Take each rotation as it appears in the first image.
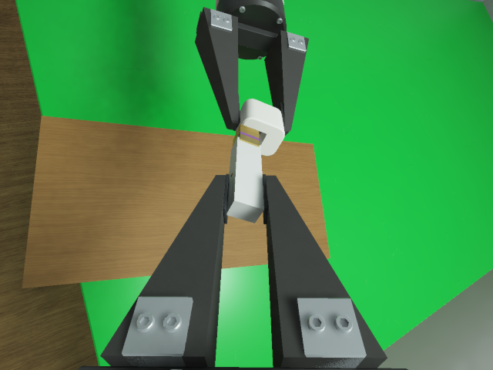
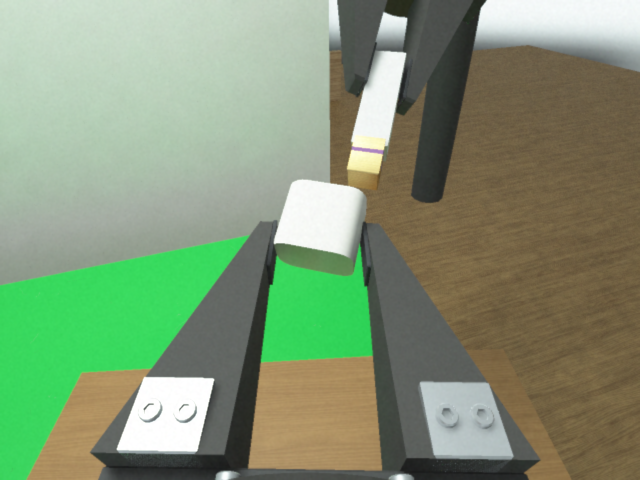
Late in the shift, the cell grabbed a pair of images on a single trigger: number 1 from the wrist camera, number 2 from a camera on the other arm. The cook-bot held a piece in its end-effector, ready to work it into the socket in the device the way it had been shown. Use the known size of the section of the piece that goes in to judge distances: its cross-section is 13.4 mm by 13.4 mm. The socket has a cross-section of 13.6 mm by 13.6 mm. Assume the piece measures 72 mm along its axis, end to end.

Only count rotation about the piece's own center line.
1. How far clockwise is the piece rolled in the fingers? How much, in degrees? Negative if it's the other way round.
23

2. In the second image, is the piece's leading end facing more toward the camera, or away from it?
toward

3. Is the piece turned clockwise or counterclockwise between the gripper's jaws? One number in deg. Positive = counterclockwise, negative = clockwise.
-23
